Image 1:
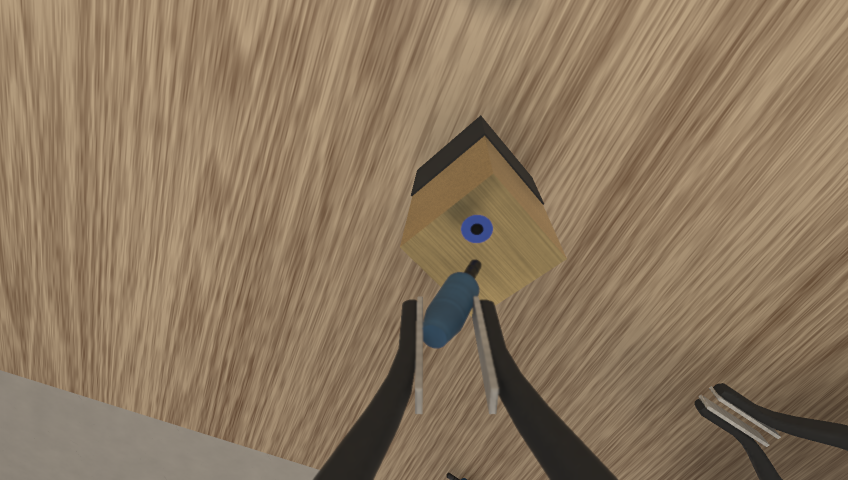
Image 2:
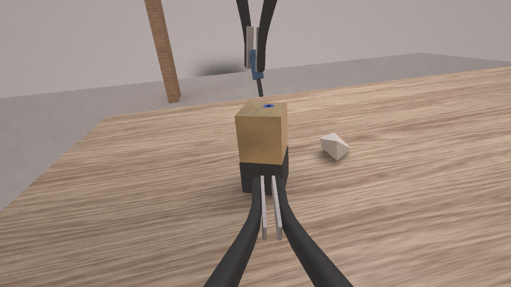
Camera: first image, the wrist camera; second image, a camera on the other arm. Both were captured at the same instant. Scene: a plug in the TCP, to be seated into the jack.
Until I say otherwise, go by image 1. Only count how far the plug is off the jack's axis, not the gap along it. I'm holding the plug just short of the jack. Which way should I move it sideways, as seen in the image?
Right.

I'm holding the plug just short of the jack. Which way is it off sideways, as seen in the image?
Left.

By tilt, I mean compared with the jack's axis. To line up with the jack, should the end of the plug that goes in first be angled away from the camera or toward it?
toward

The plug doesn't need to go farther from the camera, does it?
No, it doesn't.

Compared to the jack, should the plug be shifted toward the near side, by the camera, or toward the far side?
Toward the near side, 6.3 mm.

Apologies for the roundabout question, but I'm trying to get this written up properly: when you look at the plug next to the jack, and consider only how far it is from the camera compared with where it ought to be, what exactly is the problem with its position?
It's too far from the camera

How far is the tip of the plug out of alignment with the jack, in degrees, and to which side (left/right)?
16.1 degrees, right

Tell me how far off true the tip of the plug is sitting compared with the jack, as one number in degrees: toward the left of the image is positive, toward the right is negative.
-16.1°
